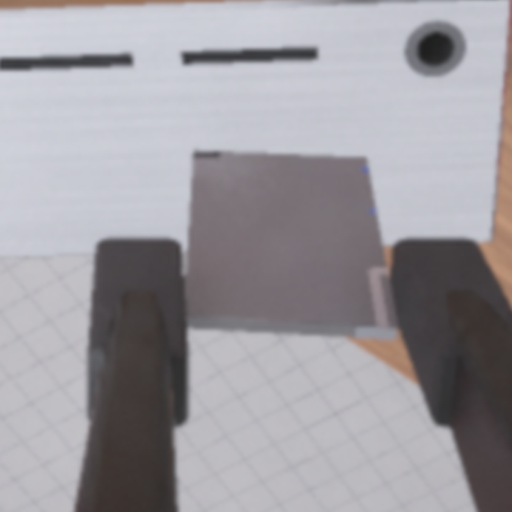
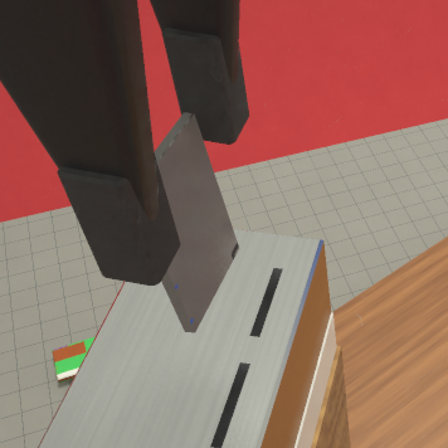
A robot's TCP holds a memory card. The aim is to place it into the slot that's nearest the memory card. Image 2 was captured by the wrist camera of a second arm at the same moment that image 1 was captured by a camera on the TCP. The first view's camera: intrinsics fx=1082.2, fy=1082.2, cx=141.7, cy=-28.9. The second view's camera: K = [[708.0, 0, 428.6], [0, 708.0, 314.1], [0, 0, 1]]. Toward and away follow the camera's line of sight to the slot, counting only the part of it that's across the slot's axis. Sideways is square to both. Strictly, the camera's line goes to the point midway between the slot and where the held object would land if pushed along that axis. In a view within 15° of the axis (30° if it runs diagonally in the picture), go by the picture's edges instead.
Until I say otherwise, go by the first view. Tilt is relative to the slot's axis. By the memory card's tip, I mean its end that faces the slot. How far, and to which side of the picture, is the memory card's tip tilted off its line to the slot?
6° to the right
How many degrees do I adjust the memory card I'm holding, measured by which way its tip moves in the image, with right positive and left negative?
-6°
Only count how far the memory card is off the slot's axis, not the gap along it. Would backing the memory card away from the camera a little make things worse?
No
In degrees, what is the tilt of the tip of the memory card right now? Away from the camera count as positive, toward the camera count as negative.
-6°
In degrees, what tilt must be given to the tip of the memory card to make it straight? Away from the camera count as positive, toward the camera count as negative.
+6°
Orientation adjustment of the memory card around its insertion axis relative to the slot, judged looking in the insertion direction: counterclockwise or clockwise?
counterclockwise
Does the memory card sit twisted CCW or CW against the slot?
It sits twisted 2° CW.
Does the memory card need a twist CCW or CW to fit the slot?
It needs a 2° twist CCW.
